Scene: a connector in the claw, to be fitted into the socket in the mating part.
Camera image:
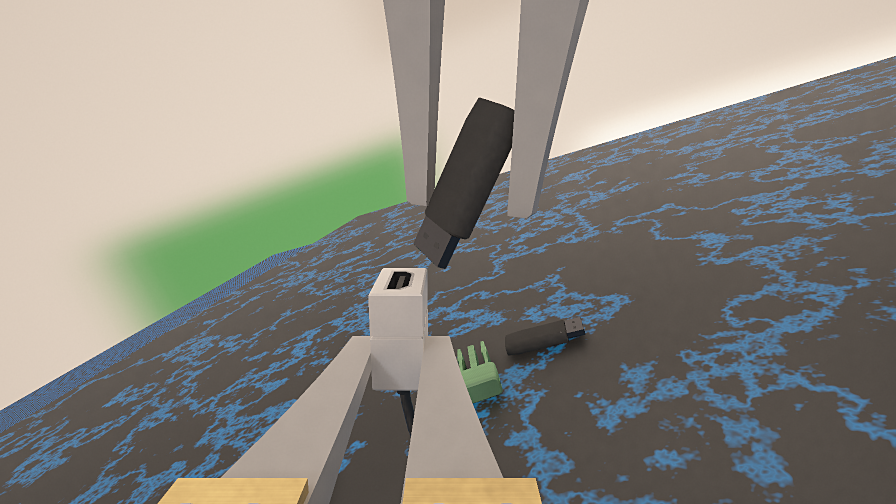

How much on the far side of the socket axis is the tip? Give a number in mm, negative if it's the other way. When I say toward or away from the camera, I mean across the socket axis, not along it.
9.6

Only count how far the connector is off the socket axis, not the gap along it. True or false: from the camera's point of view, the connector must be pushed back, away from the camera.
False

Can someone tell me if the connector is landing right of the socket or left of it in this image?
It's landing right of it.

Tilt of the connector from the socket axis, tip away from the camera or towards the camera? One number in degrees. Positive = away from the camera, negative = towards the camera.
2

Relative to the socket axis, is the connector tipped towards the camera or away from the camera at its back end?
Towards

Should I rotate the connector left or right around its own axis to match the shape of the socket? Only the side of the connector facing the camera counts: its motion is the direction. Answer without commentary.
Left

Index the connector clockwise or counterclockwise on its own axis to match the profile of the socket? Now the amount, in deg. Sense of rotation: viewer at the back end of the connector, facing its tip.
Clockwise, 32 degrees

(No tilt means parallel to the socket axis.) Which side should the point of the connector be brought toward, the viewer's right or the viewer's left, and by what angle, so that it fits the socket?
The viewer's right, 24°

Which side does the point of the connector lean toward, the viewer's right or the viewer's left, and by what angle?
The viewer's left, 24°
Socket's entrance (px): [400, 279]
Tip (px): [431, 257]
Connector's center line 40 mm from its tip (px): [497, 112]
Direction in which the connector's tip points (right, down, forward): [-0.41, 0.88, 0.22]
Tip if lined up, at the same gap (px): [400, 267]
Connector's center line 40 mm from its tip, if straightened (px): [429, 96]
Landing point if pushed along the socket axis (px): [431, 268]
